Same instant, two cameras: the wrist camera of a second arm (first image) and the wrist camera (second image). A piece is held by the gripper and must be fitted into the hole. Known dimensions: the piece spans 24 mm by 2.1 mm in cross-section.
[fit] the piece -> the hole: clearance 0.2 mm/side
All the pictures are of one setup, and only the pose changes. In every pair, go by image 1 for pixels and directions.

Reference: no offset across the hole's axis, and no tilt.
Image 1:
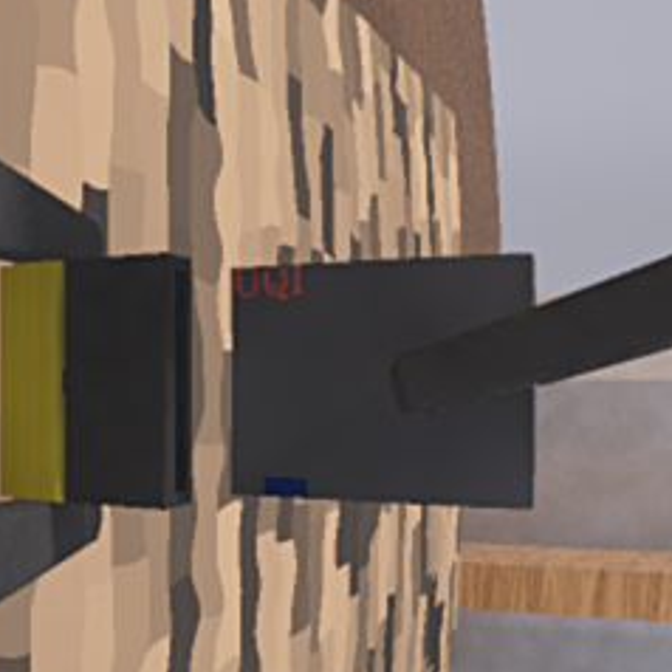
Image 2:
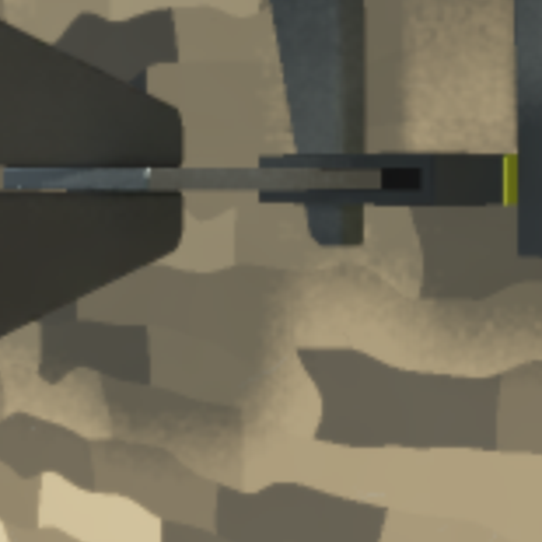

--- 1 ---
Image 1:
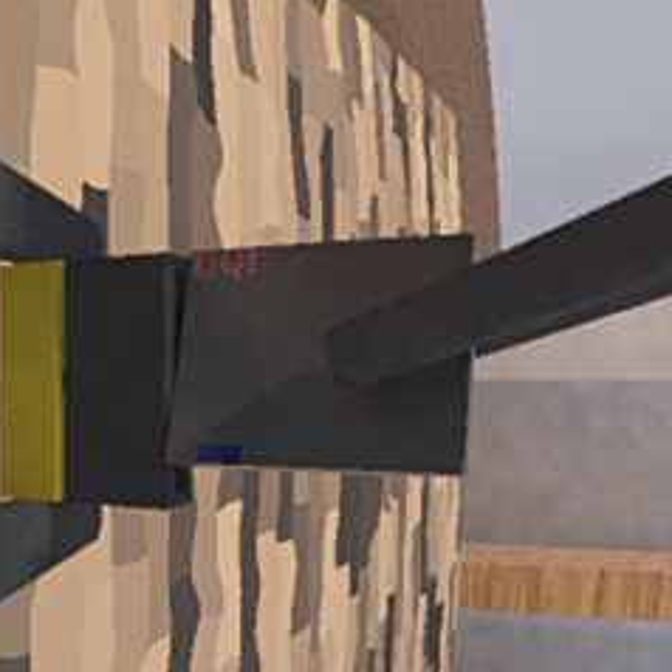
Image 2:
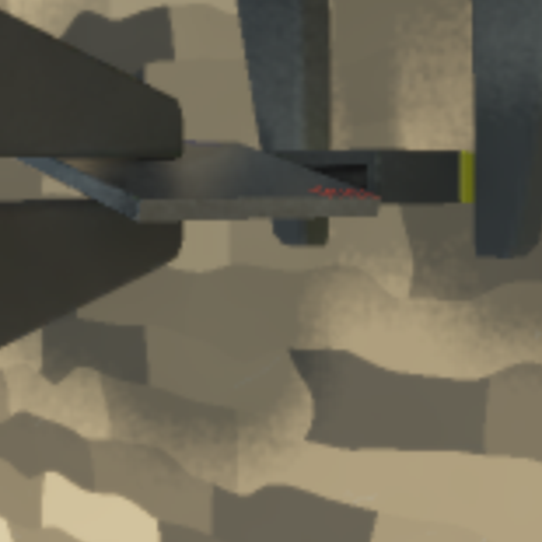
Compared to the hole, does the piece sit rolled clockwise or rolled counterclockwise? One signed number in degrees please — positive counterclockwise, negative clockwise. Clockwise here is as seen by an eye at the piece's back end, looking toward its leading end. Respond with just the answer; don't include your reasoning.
-15
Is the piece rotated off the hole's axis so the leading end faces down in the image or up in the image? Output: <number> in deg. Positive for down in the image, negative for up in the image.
0
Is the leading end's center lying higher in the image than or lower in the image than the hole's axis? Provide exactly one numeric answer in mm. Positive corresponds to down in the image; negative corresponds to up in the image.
-2.7
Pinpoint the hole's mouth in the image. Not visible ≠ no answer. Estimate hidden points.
(181, 381)

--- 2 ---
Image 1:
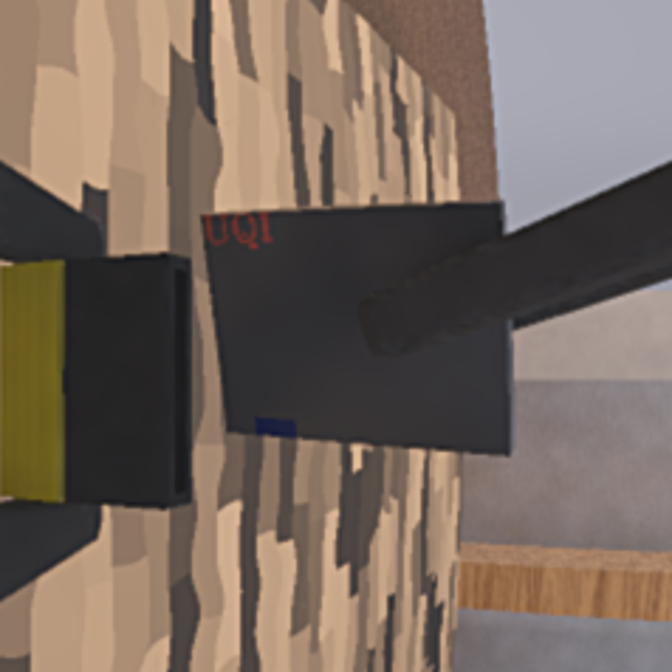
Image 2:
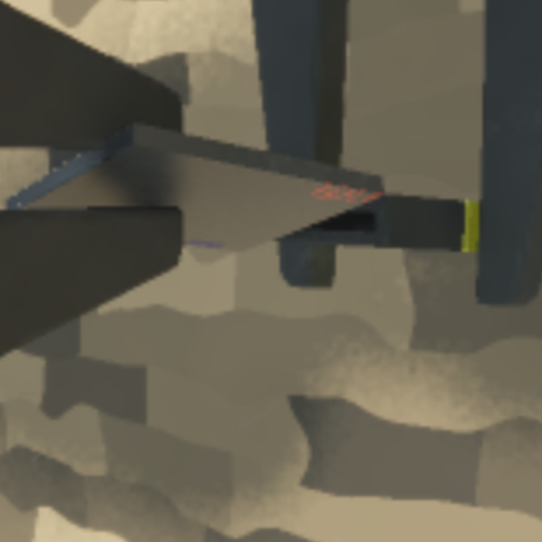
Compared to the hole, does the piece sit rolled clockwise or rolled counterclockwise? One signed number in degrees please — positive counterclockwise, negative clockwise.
17
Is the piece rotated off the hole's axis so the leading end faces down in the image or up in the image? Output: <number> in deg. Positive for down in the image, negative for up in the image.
-3
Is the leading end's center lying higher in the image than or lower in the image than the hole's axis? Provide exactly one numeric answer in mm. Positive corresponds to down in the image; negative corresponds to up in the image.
-6.1
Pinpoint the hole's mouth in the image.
(181, 381)

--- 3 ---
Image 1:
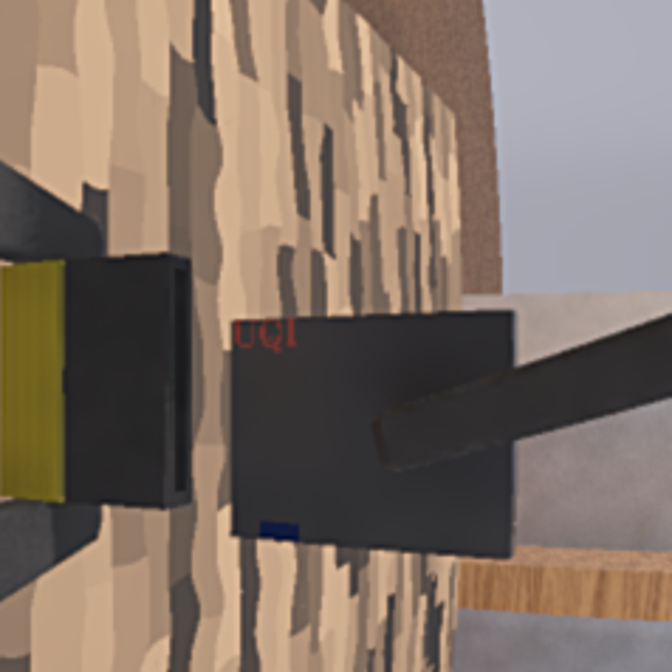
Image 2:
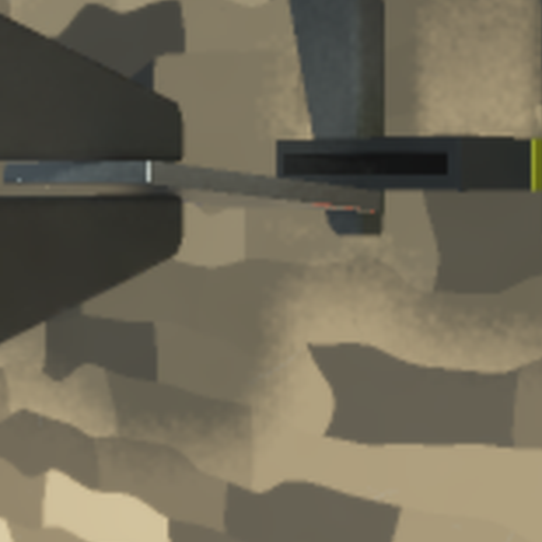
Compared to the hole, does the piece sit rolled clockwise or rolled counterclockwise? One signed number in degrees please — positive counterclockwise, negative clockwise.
0
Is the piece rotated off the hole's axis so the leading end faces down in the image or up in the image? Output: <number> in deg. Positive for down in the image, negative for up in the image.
0
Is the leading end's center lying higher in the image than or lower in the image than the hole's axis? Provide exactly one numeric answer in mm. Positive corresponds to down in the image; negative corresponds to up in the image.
5.2
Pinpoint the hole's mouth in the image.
(181, 381)

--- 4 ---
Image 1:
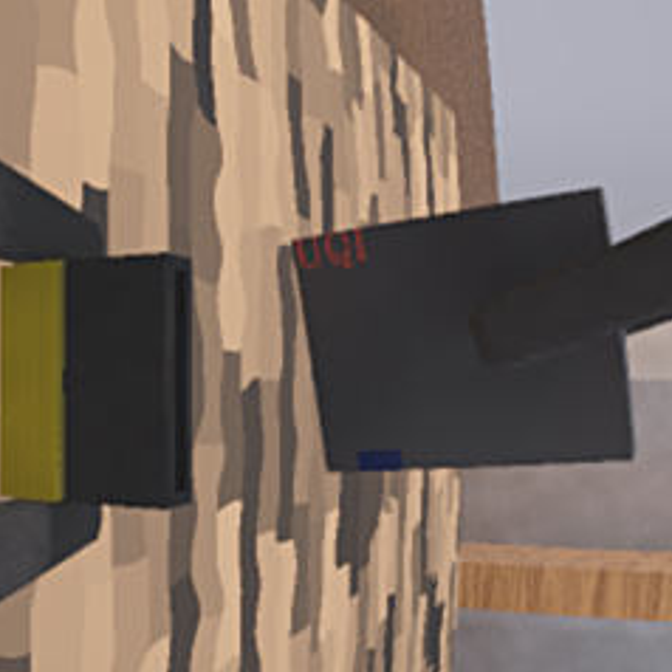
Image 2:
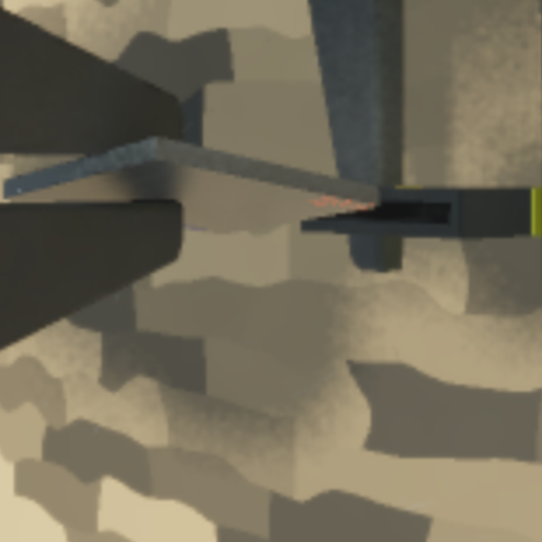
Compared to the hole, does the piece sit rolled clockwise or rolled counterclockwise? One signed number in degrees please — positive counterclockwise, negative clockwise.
10
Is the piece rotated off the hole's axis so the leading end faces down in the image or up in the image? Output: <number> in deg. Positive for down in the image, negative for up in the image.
5
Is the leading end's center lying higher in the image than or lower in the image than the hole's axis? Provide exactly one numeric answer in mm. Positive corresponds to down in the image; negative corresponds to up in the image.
-2.5
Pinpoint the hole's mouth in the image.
(181, 381)

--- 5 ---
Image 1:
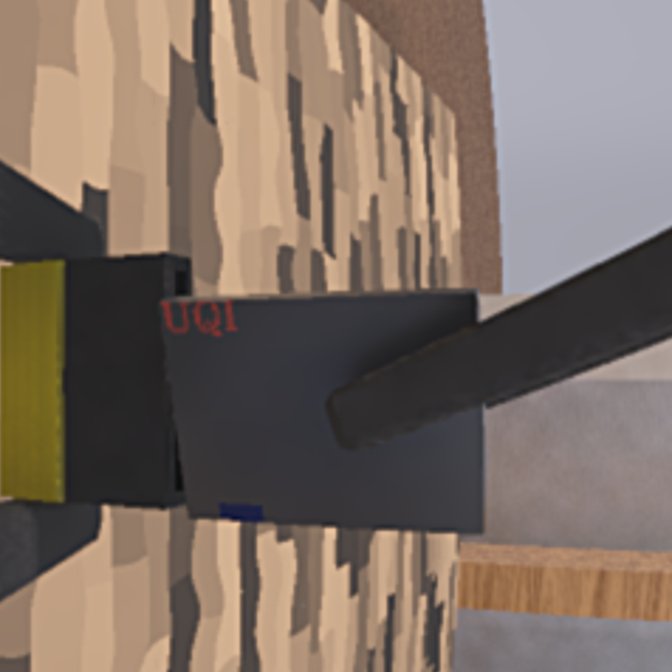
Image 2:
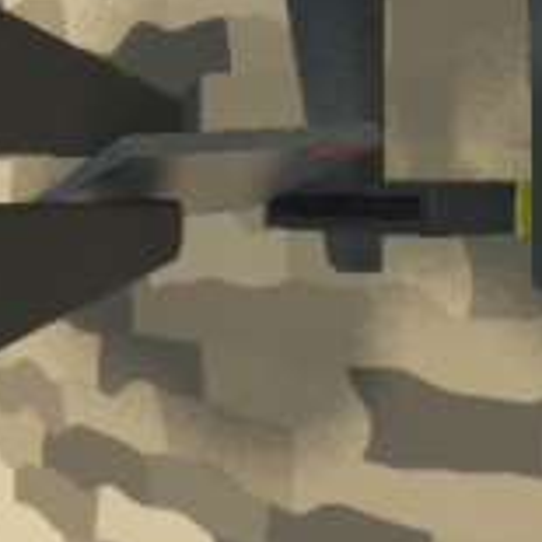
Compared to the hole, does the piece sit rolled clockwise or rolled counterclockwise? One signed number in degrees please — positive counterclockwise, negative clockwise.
19
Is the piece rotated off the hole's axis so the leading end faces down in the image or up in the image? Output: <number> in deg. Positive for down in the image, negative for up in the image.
0
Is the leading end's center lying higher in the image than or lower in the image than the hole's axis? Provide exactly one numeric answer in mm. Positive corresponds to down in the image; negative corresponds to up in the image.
3.2
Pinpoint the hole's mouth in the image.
(181, 381)
